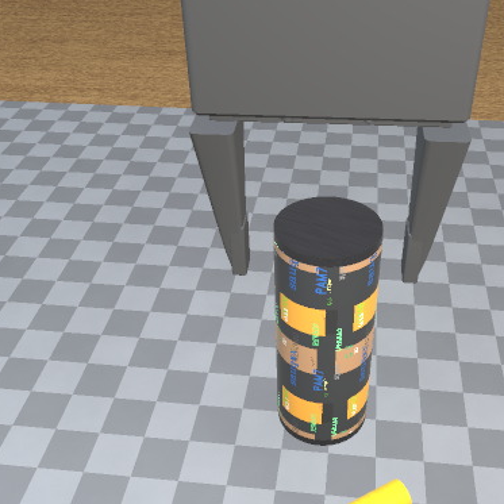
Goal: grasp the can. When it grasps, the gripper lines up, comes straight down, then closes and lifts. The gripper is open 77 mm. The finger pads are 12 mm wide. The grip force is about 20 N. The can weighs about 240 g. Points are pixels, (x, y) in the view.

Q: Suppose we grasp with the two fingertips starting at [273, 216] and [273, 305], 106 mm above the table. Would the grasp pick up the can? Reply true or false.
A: false
